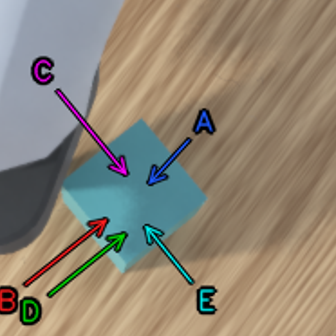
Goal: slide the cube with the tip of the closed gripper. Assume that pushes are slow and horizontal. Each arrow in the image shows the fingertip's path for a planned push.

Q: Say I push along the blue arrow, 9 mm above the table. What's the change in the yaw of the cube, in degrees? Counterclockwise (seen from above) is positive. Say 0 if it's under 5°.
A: 0
